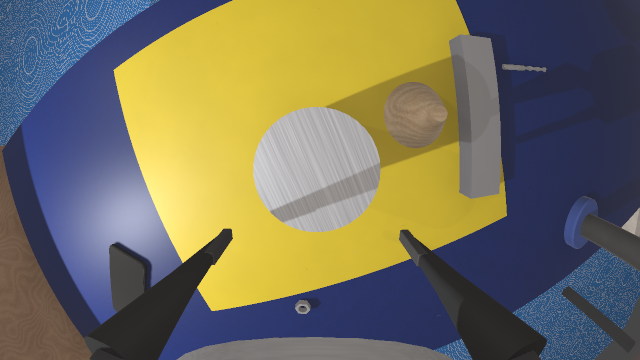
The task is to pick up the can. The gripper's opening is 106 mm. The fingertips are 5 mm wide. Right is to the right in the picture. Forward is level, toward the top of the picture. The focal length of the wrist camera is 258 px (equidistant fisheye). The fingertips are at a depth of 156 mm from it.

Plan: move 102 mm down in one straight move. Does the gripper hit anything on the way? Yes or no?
No

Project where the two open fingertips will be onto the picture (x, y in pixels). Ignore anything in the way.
(263, 192) and (369, 193)

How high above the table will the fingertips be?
8 mm
